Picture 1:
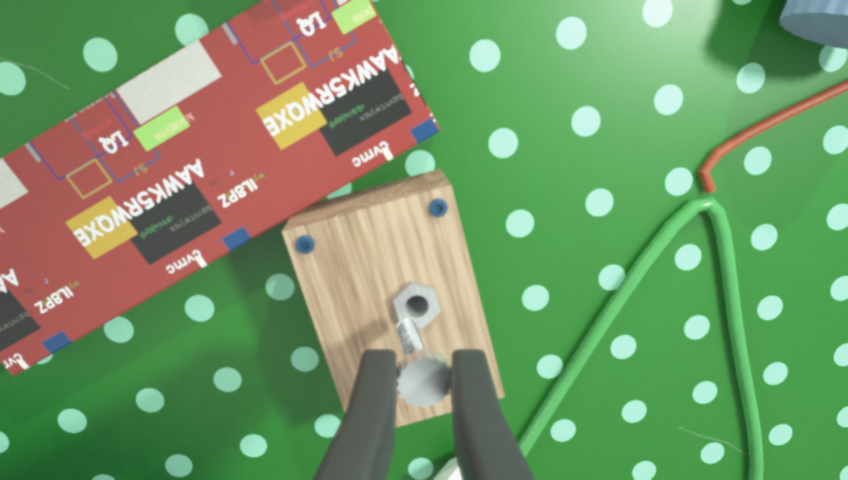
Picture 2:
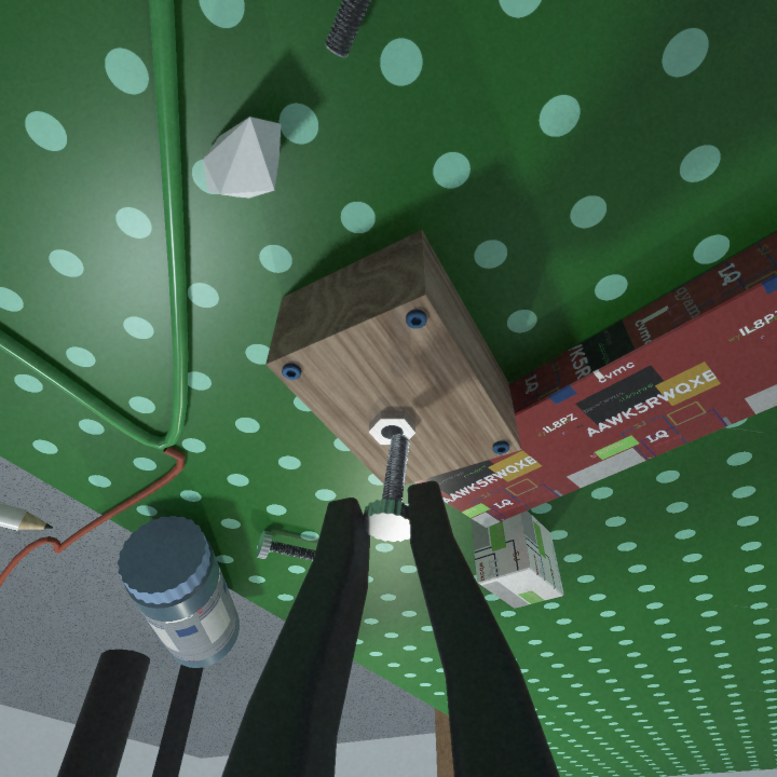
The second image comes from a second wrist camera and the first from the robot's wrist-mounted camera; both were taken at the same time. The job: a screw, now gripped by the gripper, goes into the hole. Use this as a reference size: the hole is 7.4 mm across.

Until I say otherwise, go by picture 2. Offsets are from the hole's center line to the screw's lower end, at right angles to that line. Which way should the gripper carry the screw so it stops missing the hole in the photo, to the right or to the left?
It should carry it to the left.
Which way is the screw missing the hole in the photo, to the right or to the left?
It's missing it to the right.
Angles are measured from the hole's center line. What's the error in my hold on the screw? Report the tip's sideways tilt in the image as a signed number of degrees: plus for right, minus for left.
6°
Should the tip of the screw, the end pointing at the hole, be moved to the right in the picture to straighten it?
No
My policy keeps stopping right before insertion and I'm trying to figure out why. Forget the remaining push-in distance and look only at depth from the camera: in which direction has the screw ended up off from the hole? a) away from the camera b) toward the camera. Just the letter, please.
b
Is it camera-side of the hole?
Yes.
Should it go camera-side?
No.
